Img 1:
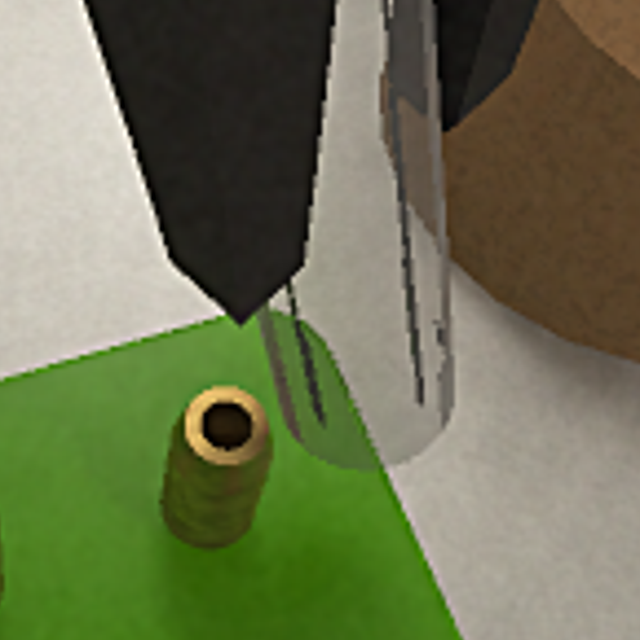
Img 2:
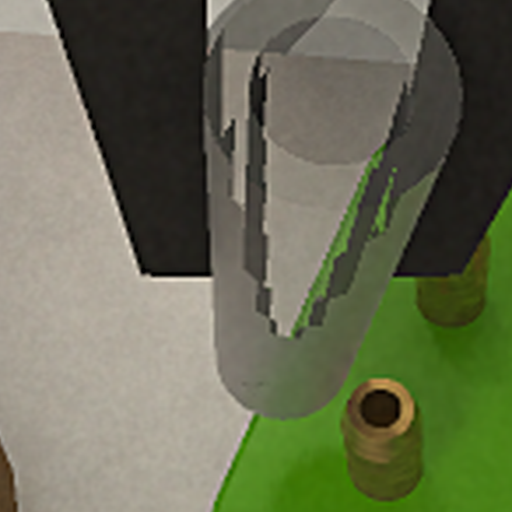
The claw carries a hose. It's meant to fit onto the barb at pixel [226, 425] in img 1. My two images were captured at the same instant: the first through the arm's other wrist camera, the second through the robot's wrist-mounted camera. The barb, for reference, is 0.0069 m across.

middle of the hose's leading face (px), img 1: (366,391)
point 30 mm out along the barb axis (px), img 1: (290,157)
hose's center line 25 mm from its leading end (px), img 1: (330,155)
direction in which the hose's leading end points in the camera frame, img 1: [0.13, 0.63, 0.77]
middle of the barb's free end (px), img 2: (380,408)
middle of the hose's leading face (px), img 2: (282,352)
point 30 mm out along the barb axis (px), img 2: (364,212)
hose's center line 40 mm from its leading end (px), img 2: (317,167)
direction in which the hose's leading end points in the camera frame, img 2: [0.00, 0.36, 0.93]
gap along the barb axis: 1.4 mm
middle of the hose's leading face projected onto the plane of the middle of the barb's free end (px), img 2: (284,360)
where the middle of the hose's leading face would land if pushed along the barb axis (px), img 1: (362,400)
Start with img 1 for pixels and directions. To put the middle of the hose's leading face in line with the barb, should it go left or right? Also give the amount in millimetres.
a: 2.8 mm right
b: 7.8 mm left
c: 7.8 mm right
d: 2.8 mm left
b
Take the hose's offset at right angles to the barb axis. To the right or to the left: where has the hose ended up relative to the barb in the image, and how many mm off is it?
To the right, 7.8 mm
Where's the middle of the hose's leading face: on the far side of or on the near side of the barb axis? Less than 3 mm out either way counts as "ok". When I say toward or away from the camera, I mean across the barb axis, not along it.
far side
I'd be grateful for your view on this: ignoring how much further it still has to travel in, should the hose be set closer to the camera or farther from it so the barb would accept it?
closer
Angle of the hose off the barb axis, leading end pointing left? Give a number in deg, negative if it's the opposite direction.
-14.4
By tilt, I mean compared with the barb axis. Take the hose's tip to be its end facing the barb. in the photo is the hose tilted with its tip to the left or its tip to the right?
right
